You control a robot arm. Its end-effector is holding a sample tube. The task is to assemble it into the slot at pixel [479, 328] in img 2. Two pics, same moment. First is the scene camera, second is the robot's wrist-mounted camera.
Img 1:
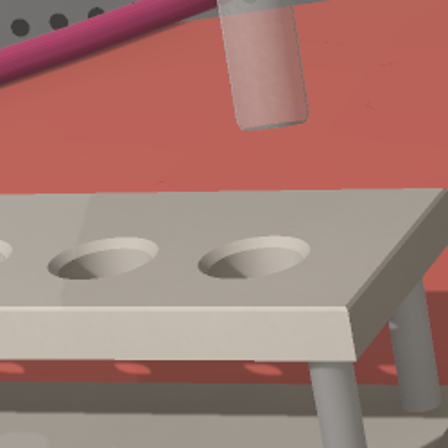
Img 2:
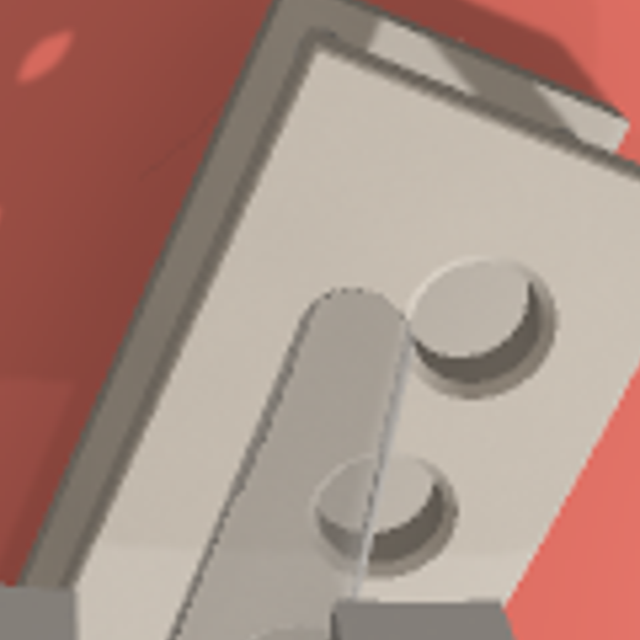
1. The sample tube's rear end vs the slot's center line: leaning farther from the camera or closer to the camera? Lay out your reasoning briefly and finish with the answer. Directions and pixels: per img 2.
Leading end at (356, 337)
30 mm back along its center line: (290, 546)
If it were straight, that would be at (419, 557)
The difference has a component of 44.8 px closer to the camera
At about 15.05 px/mm, that's 44.8 / 15.05 = 3.0 mm
Its rear end leans asin(3.0 / 30) = 6° that way, so its leading end points farther from the camera
=> Closer
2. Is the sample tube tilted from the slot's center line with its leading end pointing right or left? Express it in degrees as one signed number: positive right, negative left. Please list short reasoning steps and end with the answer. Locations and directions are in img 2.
Leading end at (356, 337)
30 mm back along its center line: (290, 546)
If it were straight, that would be at (419, 557)
The difference has a component of 115.2 px left
At about 18.13 px/mm, that's 115.2 / 18.13 = 6.4 mm
Its rear end leans asin(6.4 / 30) = 12° that way, so its leading end points right
=> 12
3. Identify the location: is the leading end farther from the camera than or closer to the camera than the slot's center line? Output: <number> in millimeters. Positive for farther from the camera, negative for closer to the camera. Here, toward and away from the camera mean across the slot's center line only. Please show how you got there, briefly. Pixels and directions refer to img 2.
Img 2: leading end at (356, 337), slot at (479, 328)
Img 1: leading end at (274, 125), slot at (254, 257)
Let g be the gap along the axis, d the offset away from img 2's camera, and s the offset to the right in img 2
s ≈ -9.1 mm
In img 2 it looks -3.2 mm out along the axis: 0.45 g + 0.89 d + 0.07 s = -3.2
In img 1 it looks 14.6 mm out along the axis: 0.94 g - 0.11 d - 0.32 s = 14.6
Solving: g = 11.4 mm, d = -8.7 mm
=> -8.7
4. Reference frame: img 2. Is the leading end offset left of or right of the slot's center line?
Left
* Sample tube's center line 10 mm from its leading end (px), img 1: (260, 38)
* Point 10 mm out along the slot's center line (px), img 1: (238, 174)
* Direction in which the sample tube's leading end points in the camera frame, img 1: [0.12, 0.95, 0.29]
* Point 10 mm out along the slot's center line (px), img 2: (504, 381)
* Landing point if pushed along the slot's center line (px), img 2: (340, 279)
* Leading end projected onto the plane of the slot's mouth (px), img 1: (290, 217)
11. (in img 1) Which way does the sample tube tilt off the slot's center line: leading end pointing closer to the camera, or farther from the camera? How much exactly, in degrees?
13° closer
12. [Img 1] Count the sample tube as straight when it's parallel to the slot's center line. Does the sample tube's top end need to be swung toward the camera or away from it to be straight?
The top end needs to be swung toward the camera.
